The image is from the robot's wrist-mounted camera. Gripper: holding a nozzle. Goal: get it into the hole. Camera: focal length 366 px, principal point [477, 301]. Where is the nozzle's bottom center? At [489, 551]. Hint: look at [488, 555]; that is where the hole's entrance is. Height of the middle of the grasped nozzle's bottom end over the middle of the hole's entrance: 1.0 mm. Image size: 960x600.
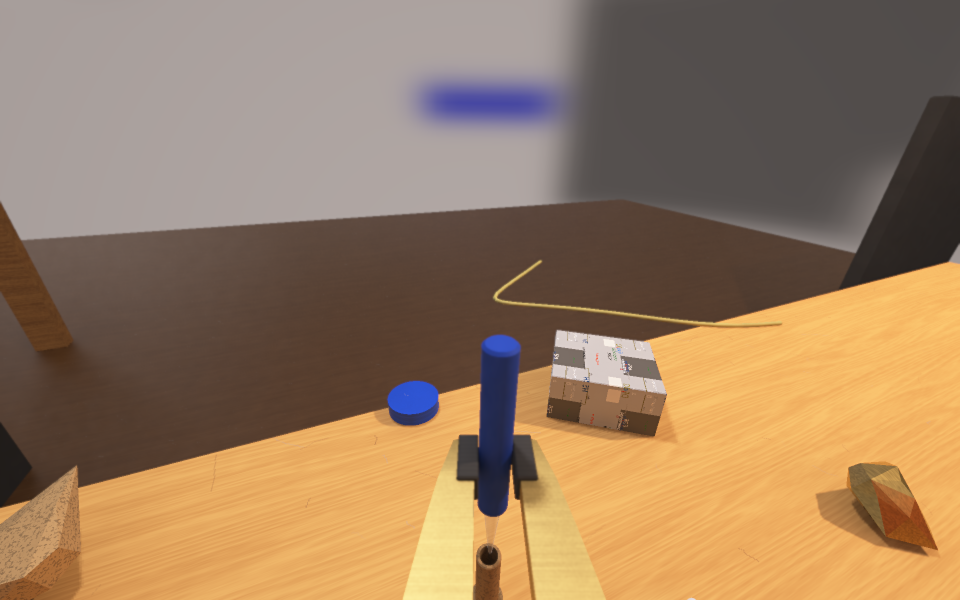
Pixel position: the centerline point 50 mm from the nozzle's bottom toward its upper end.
[494, 464]
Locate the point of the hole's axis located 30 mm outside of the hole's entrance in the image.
[491, 506]
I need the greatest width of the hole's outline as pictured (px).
20 px
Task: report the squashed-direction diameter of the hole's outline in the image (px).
18 px
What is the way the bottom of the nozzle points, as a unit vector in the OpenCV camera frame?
[-0.02, 0.90, 0.43]
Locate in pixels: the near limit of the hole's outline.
[488, 565]
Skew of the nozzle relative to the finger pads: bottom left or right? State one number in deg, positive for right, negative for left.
-1
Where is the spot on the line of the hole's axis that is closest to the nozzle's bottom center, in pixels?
[488, 553]
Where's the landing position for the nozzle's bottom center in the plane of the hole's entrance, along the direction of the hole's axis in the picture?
[489, 553]
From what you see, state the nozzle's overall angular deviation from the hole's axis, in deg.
0°
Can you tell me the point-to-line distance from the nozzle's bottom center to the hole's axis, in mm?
0.9 mm
